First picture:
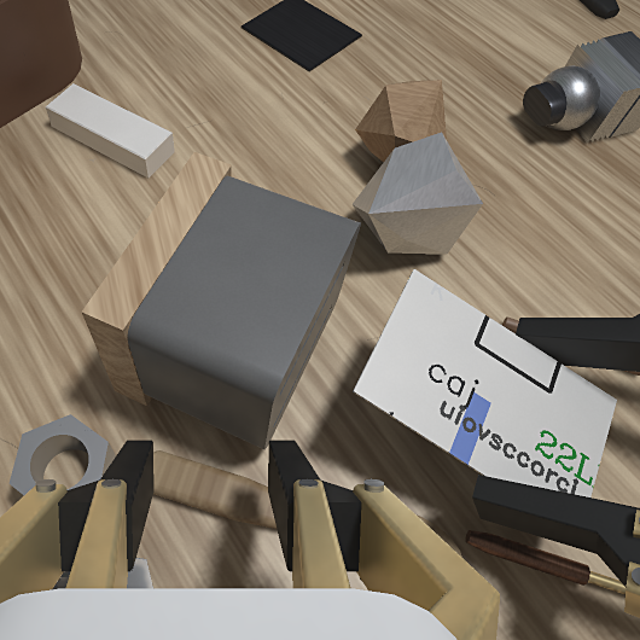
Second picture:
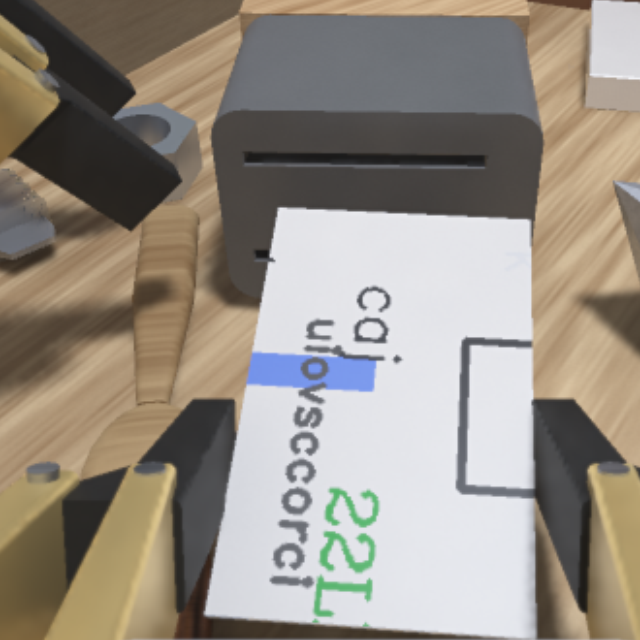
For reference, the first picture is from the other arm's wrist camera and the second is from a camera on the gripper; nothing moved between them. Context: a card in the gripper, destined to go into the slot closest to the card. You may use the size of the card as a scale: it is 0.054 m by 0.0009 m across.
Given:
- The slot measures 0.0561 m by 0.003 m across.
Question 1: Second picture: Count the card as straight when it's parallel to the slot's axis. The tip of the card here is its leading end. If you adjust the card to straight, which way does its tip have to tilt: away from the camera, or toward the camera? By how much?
Away from the camera, 16 degrees
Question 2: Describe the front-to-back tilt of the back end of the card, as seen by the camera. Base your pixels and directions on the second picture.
Leaning away from the camera
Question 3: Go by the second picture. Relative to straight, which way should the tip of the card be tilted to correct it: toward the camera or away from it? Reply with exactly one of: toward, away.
away
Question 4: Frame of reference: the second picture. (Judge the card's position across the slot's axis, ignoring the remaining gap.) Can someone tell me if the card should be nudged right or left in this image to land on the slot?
It should be nudged left.
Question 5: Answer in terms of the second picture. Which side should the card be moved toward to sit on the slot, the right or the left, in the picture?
left
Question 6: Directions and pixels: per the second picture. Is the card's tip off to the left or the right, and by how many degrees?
The right, 2°
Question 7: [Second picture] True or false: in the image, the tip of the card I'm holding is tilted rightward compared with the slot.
True
